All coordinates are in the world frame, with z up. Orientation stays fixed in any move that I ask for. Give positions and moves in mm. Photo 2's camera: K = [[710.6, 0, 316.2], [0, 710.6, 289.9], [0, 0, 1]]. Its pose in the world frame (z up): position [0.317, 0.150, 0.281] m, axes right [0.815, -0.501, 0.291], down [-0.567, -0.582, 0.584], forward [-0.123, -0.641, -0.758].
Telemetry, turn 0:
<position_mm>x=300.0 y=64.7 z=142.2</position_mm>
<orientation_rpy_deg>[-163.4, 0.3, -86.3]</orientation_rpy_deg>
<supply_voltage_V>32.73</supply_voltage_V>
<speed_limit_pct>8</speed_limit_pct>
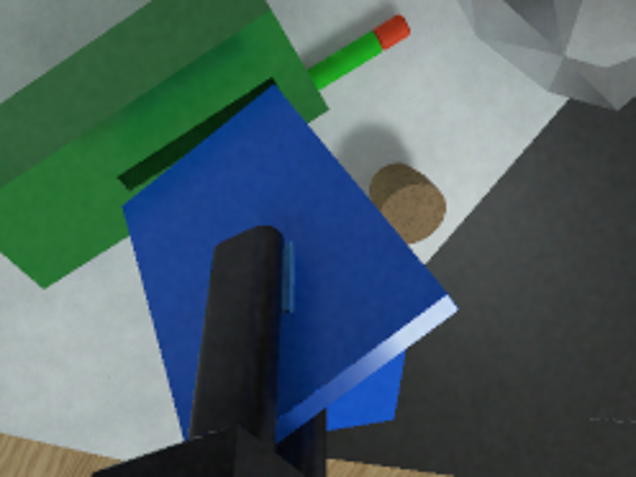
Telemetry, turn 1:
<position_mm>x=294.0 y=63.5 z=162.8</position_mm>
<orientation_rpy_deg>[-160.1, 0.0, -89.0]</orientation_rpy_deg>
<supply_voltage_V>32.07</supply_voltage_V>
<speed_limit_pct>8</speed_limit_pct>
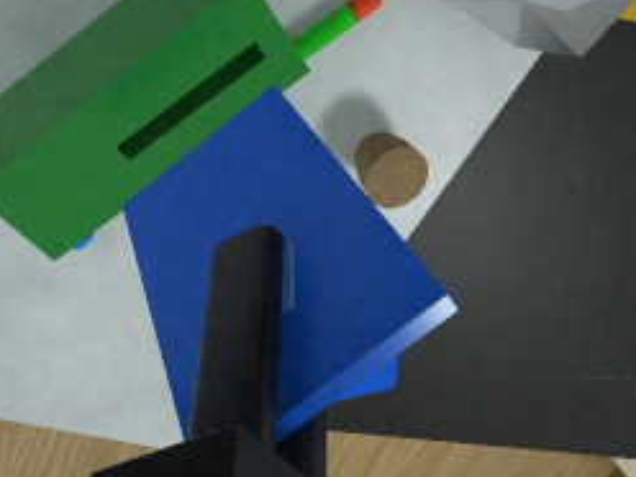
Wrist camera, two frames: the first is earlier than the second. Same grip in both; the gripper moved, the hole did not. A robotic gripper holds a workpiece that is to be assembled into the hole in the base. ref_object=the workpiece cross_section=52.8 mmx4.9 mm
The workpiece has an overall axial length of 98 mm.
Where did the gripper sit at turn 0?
x=300.0 y=64.7 z=142.2
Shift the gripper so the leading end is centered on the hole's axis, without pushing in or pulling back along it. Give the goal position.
x=295.7 y=61.9 z=162.8
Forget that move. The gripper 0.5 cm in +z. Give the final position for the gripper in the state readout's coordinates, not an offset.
x=294.0 y=63.5 z=167.8
